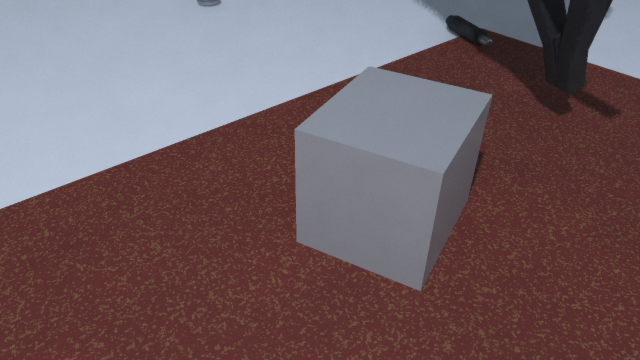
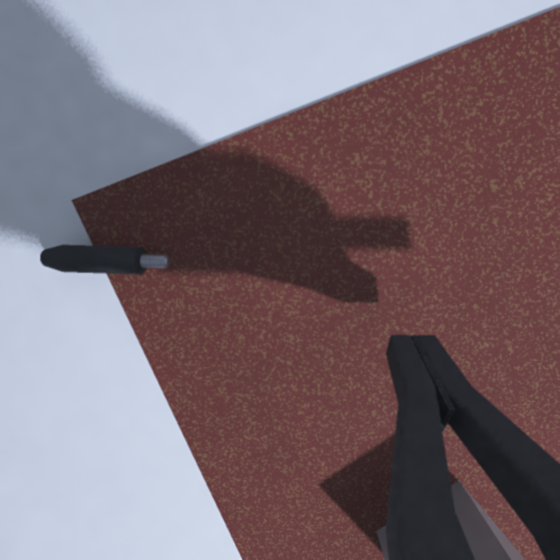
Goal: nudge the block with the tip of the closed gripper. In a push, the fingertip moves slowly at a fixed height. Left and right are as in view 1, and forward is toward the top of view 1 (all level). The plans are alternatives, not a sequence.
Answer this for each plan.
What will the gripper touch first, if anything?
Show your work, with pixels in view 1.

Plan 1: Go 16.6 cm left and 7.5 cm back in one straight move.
Path of the gripper's tip: (564, 82) to (197, 164)
Height above the table: 2.3 cm to 2.3 cm
After 8.4 cm, a finger hits the block at (410, 76).
Answer: The block

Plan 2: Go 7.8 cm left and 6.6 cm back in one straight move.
Path of the gripper's tip: (564, 82) to (431, 154)
Height above the table: 2.3 cm to 2.3 cm
After 7.2 cm, a finger hits the block at (476, 92).
Answer: The block

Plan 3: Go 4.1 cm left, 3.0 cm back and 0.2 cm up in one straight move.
Path of the gripper's tip: (564, 82) to (500, 107)
Height above the table: 2.3 cm to 2.5 cm
Nothing is in the way.
Answer: Nothing
